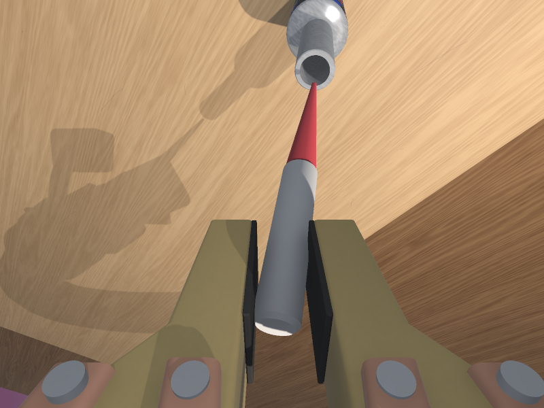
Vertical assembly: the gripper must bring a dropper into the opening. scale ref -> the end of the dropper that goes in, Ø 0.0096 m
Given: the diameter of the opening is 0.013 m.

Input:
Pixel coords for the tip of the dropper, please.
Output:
(314, 84)

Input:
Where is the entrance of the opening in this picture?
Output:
(314, 70)

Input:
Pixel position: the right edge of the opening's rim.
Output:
(329, 71)

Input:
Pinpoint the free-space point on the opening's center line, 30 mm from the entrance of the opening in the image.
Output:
(313, 99)

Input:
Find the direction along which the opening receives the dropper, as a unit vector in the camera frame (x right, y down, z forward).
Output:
[0.12, -0.66, 0.75]

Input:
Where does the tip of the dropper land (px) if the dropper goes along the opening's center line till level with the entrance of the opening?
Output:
(314, 76)

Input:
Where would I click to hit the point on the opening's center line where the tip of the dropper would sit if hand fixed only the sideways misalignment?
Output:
(314, 79)

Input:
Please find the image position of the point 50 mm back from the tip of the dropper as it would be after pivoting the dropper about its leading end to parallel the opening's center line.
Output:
(310, 147)

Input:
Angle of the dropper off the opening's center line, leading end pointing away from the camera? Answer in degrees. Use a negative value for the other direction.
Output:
-6

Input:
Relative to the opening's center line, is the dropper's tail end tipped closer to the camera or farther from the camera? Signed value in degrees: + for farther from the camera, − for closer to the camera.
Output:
6

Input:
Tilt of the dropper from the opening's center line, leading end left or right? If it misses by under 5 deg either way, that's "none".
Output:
none

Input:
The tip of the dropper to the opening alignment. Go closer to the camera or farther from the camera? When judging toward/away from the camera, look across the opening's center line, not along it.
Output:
Closer
